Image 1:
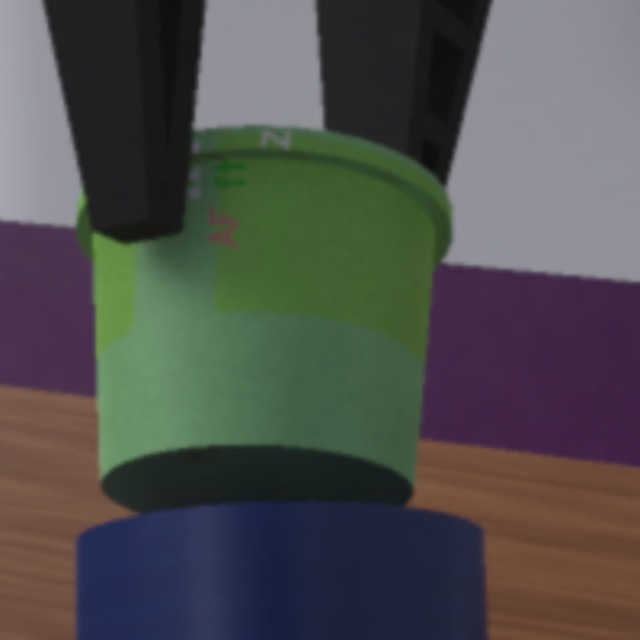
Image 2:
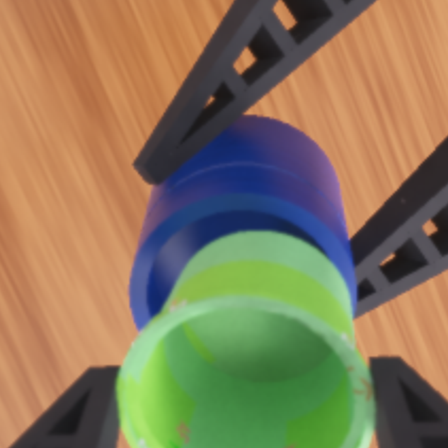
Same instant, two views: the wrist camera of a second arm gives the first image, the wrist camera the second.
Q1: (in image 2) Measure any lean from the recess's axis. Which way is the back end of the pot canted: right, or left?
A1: It's canted left.
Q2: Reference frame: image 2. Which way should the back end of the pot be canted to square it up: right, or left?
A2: It should be canted right.
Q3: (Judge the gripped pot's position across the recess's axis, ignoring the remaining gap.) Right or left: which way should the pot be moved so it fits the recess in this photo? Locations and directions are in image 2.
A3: left
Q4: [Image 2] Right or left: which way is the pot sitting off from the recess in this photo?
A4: right
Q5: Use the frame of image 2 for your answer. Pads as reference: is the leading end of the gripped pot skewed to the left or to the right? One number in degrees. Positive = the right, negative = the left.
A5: 6.5
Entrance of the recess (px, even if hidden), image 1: [278, 541]
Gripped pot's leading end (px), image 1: [256, 492]
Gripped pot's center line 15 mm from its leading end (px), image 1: [261, 325]
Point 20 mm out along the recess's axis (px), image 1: [273, 315]
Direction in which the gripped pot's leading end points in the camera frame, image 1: [-0.03, 0.97, -0.24]
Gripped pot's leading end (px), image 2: [262, 310]
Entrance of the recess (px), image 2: [242, 297]
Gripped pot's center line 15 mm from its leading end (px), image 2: [252, 367]
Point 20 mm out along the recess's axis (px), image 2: [239, 371]
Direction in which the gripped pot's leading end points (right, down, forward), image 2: [0.10, -0.45, 0.89]
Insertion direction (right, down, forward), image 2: [0.01, -0.45, 0.89]
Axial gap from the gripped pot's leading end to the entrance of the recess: 3.8 mm
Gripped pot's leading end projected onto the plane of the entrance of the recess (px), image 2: [262, 298]
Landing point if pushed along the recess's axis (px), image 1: [257, 537]
